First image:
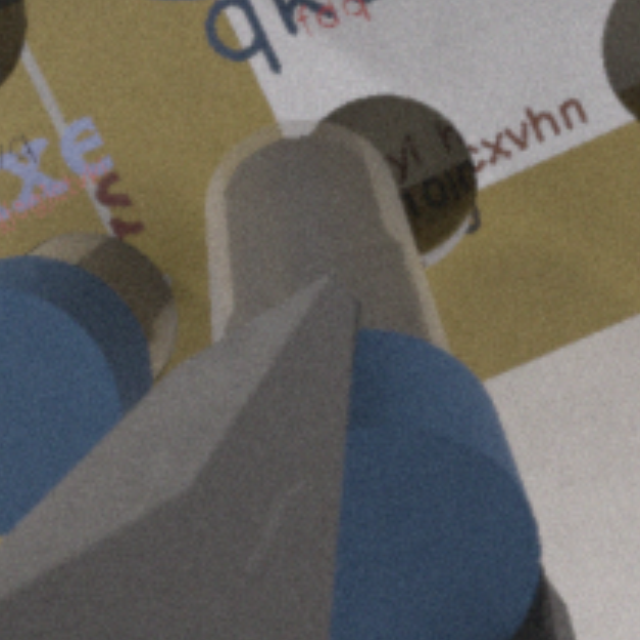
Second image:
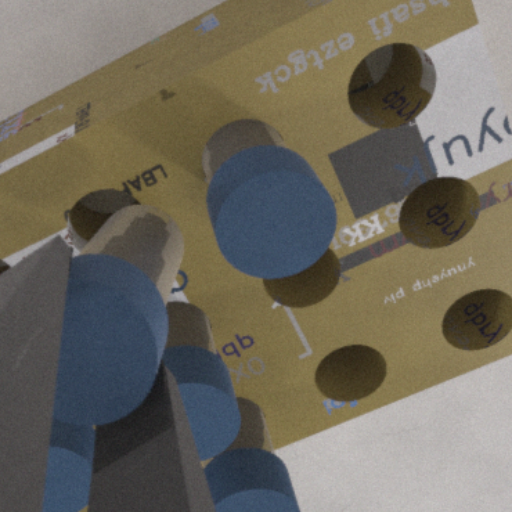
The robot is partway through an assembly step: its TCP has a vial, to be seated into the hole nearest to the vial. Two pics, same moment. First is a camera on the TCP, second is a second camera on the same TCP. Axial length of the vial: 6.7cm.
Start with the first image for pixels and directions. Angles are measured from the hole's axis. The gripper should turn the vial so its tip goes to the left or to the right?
So the tip goes to the right.

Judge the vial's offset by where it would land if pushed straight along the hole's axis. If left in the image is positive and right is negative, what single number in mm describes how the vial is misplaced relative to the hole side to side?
+8.6 mm

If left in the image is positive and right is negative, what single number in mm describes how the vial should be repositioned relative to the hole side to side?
-8.6 mm

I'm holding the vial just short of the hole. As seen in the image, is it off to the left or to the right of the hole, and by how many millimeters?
To the left, 8.6 mm

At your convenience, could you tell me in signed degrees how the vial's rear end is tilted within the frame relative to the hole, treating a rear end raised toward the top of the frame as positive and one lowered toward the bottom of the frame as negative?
-14°
